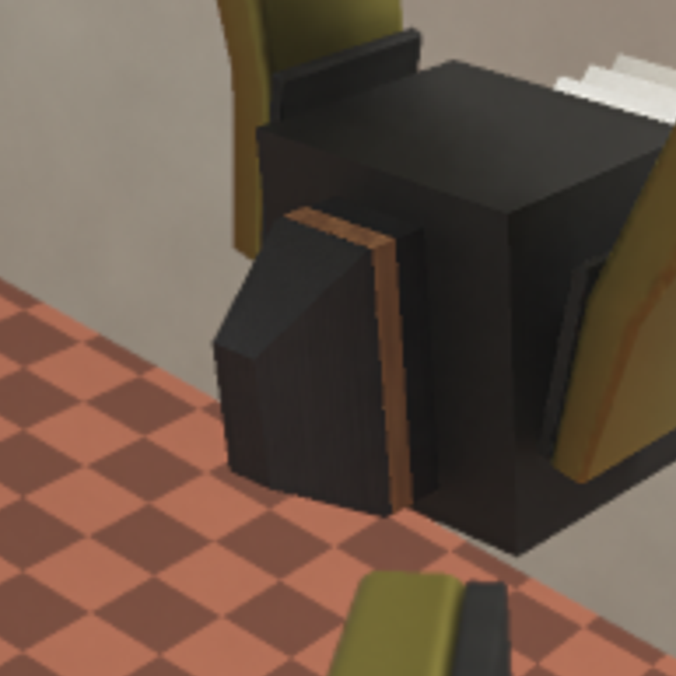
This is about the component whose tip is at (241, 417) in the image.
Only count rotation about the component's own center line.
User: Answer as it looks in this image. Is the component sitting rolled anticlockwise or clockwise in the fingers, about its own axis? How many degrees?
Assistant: Anticlockwise, 14°
